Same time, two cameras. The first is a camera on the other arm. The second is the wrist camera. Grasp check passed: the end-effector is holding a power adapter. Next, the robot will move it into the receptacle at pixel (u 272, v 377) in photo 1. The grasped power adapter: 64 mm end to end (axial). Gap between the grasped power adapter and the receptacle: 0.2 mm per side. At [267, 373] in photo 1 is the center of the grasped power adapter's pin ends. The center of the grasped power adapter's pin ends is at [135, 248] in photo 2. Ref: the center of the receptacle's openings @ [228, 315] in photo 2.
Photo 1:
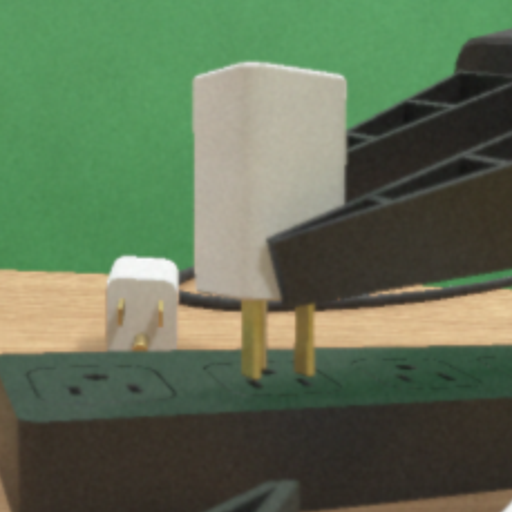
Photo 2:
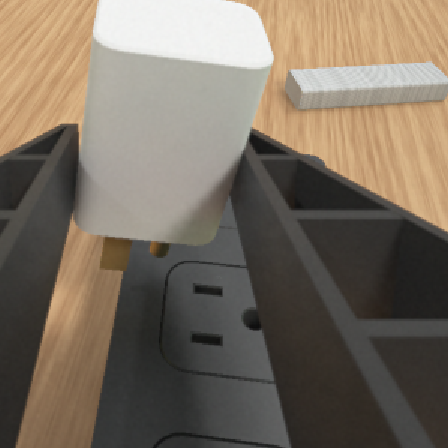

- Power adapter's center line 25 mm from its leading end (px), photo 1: [268, 260]
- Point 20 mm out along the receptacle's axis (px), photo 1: [277, 299]
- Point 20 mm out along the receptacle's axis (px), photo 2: [239, 260]
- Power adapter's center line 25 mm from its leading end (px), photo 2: [150, 175]
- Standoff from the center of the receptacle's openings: 7.7 mm
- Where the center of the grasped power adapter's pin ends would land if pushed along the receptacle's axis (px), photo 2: [134, 268]
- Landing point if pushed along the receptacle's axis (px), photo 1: [265, 406]

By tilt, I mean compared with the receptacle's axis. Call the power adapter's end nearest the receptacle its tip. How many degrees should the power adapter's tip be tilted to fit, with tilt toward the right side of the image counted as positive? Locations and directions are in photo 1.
-3°

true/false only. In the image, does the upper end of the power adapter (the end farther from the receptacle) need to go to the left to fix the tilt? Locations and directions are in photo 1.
false

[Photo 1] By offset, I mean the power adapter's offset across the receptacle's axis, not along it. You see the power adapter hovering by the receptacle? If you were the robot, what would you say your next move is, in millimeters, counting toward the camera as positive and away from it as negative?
-25.8 mm

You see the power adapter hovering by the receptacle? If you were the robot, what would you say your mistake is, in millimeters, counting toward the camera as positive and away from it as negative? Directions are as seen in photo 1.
+25.8 mm

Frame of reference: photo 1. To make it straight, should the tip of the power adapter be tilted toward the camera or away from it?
The tip should be tilted 6° away from the camera.

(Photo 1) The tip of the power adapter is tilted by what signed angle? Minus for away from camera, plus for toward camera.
+6°

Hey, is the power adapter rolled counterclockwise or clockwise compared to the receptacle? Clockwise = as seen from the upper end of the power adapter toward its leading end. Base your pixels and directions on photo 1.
Counterclockwise
